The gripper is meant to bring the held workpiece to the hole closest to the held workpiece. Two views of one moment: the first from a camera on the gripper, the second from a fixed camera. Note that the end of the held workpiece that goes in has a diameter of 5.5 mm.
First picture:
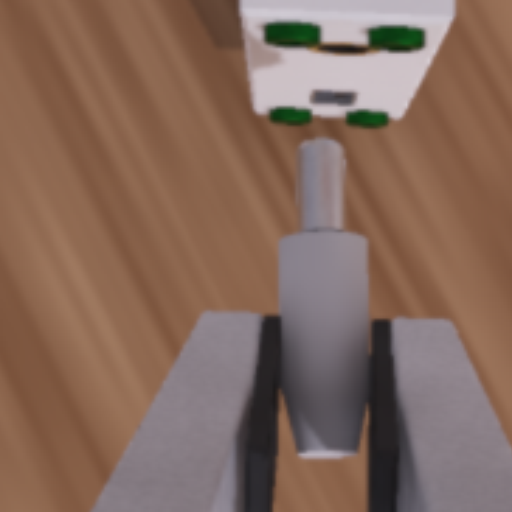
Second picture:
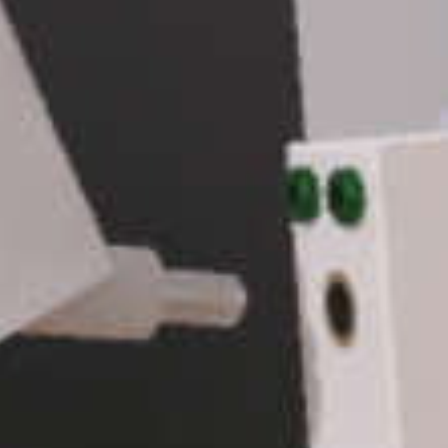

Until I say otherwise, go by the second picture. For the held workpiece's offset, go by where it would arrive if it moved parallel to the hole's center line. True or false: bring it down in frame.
True
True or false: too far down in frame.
False
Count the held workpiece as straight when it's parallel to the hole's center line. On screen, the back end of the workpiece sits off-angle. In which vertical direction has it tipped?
Up
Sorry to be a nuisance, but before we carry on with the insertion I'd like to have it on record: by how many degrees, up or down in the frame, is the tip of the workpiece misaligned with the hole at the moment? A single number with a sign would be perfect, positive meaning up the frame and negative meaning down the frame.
-9°
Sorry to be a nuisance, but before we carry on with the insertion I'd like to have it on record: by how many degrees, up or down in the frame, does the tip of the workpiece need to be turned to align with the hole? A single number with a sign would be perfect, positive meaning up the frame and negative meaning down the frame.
+9°
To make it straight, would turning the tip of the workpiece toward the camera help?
Yes
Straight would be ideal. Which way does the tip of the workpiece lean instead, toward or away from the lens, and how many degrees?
Away from the lens, 4°
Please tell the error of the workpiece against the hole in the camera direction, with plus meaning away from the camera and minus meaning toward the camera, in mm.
+2.1 mm
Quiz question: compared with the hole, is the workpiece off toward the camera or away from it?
Away from it
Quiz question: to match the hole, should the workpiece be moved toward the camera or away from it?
Toward it
